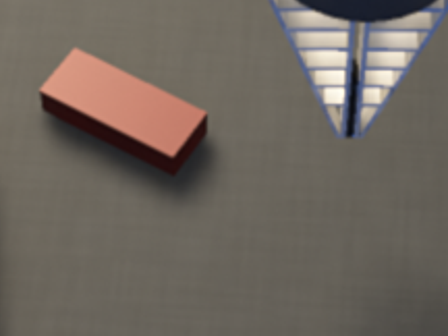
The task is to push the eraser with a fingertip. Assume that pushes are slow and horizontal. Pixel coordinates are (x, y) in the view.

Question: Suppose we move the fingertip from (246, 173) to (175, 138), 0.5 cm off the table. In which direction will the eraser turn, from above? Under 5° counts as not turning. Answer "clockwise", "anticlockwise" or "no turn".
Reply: no turn
